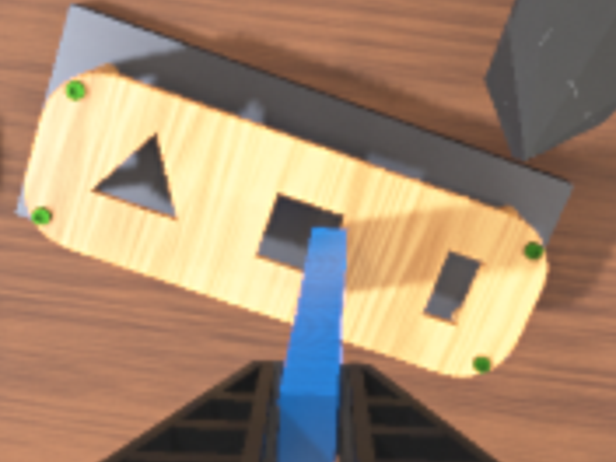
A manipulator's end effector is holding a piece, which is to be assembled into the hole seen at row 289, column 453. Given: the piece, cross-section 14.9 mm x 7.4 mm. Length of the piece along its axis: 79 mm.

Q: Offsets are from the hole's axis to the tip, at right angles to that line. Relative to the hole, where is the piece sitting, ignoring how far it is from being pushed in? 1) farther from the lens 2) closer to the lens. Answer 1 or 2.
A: 2
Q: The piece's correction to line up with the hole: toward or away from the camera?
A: Away
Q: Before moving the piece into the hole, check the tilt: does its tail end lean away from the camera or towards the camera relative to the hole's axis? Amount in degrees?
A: Towards, 1°
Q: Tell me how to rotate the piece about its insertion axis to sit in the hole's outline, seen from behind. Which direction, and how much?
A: Clockwise, 18 degrees
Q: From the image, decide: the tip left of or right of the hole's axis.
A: Left
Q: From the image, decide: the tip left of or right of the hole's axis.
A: Left
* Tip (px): [328, 261]
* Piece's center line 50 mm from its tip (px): [317, 355]
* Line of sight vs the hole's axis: 22°
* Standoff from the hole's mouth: 0.4 mm
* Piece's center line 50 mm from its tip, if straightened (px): [331, 359]
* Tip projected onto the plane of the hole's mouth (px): [328, 261]
